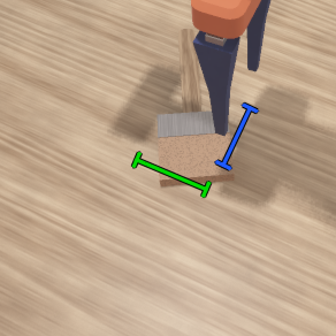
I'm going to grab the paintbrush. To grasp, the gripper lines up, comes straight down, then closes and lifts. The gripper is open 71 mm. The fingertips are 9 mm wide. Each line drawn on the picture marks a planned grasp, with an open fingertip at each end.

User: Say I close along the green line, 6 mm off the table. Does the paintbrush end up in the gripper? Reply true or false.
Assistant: false
